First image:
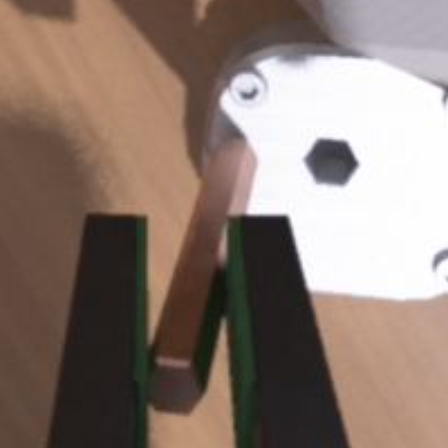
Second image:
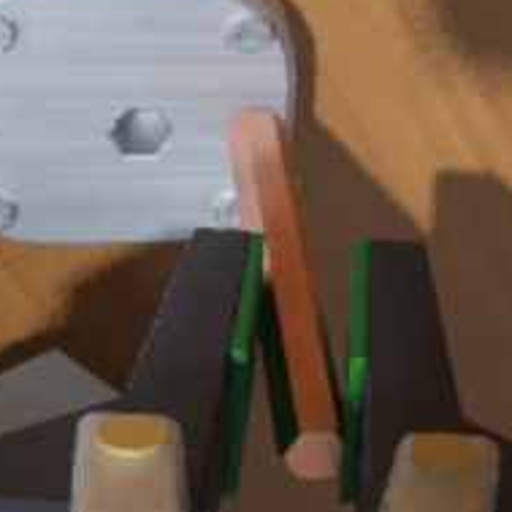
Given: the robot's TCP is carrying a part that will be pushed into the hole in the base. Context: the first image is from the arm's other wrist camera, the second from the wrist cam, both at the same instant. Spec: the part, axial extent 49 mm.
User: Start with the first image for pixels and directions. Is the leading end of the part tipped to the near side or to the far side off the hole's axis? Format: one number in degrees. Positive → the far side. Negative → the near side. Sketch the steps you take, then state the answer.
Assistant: If it were straight, the part would be seen about 25° from end-on
It's seen about 25° from end-on
Its tail end leans 25 - 25 = 0°
So: 0
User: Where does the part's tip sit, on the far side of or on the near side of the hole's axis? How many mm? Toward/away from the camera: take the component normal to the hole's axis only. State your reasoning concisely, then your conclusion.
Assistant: The first image: leading end at (234, 157), hole at (331, 162)
The second image: leading end at (255, 130), hole at (141, 134)
Let g be the gap along the axis, d the offset away from the first image's camera, and s the offset to the right in the first image
s ≈ -11.4 mm
In the first image it looks 1.0 mm out along the axis: 0.41 g + 0.91 d + 0.08 s = 1.0
In the second image it looks 0.7 mm out along the axis: 0.52 g - 0.83 d - 0.2 s = 0.7
Solving: g = 0.2 mm, d = 2.0 mm
So: 2.0 mm to the far side
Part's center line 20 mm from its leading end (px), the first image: (214, 233)
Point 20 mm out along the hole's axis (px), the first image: (323, 241)
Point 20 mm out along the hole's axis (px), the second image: (150, 247)
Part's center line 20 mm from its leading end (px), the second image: (276, 242)
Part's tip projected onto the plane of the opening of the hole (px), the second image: (254, 130)
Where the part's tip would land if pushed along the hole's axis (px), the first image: (234, 156)
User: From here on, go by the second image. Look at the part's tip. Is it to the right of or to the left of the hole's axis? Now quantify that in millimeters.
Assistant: 11.5 mm right
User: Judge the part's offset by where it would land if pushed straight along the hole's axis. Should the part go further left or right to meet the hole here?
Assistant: left
